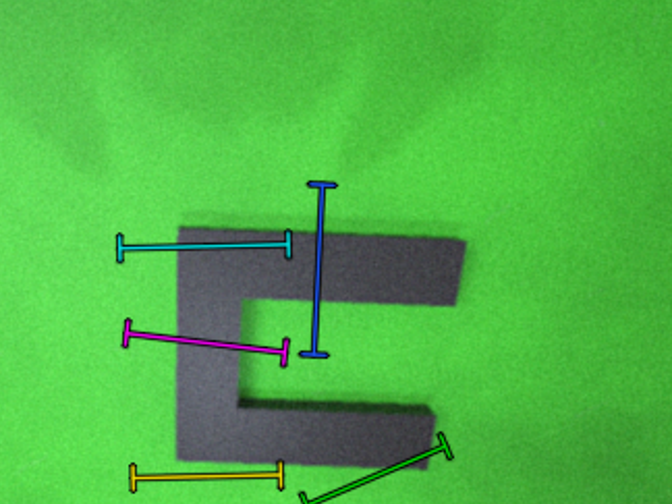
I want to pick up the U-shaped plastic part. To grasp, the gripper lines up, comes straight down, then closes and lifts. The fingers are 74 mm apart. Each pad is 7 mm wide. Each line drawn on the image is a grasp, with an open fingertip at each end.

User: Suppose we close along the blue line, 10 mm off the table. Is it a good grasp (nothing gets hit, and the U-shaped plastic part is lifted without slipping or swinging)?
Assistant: Yes.
